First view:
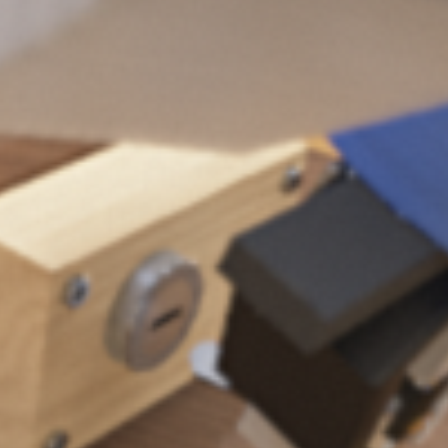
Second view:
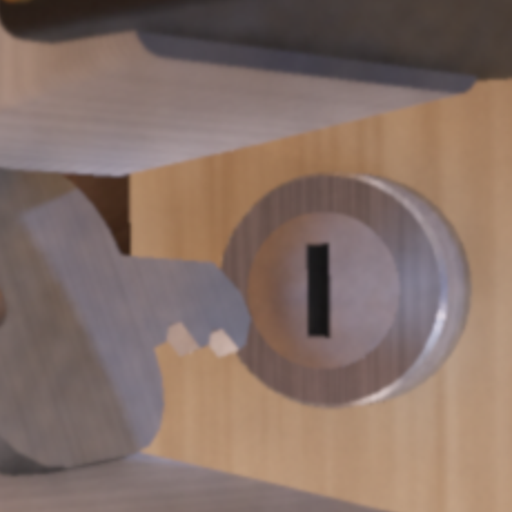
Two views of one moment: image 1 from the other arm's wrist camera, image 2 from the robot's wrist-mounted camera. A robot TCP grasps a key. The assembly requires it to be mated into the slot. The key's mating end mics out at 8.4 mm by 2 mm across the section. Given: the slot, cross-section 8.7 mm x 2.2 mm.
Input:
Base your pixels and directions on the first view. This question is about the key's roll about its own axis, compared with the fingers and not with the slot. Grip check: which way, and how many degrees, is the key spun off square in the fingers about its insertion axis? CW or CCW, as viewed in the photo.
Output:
CCW 22.1°
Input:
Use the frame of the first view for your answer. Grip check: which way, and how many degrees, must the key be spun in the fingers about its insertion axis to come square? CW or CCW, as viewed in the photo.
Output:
CW 22.1°
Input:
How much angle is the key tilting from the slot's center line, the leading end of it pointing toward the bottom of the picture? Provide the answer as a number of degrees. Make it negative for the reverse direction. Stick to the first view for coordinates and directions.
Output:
4.6
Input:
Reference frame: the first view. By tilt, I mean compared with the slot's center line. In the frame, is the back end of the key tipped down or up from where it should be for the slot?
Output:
up
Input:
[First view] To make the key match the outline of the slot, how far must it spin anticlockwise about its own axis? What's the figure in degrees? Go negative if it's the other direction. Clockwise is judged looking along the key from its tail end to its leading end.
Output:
-22.1
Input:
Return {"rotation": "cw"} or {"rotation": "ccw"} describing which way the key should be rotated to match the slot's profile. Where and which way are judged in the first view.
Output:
{"rotation": "cw"}
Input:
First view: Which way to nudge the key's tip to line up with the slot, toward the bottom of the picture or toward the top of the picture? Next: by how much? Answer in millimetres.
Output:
up, 3 mm
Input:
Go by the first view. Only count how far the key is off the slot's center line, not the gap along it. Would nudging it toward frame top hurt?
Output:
No
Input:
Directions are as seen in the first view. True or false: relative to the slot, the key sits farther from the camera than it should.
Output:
True
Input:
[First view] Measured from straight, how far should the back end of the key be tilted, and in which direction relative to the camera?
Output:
5.4°, away from the camera
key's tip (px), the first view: (195, 352)
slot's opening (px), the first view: (166, 318)
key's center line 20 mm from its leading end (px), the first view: (288, 394)
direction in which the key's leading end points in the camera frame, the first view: [-0.66, -0.37, 0.65]
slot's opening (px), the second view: (318, 290)
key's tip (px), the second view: (236, 309)
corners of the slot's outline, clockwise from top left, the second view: (306, 244), (329, 242), (331, 337), (307, 337)
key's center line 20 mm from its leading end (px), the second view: (116, 309)
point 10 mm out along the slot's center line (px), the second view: (257, 292)
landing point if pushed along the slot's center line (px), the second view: (272, 307)
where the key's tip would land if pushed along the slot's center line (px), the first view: (168, 336)
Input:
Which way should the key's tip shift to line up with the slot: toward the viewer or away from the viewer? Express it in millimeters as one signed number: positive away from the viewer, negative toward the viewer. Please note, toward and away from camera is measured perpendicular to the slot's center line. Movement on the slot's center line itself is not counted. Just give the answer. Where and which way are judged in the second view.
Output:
-5
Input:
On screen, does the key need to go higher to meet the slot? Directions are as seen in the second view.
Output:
Yes
